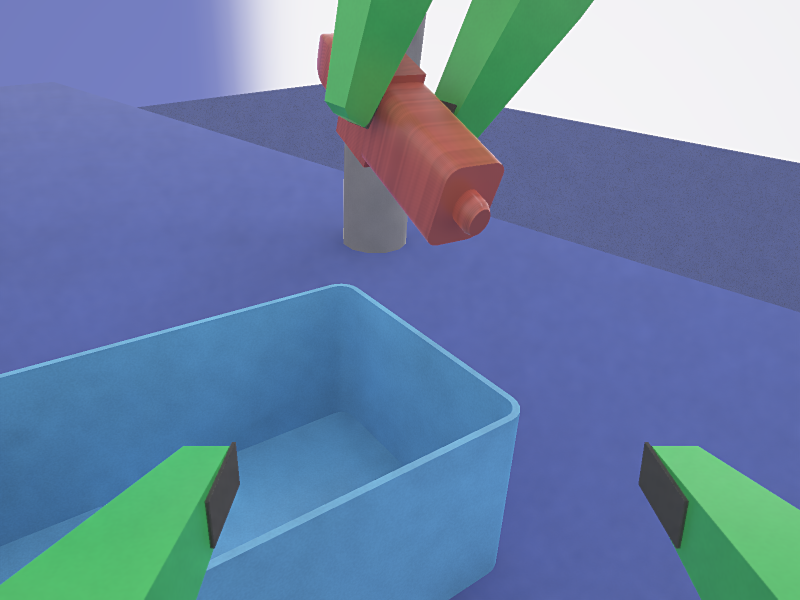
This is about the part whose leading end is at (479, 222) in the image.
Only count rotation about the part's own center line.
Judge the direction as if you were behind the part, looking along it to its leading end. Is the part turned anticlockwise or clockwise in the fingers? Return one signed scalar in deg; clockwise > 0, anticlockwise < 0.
29

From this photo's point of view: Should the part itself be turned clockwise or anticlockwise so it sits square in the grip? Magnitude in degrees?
29 degrees clockwise

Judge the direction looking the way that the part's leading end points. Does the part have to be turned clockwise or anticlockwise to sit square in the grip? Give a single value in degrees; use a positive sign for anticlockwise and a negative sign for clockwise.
29

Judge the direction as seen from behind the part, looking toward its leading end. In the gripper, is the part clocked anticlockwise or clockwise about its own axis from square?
Clockwise
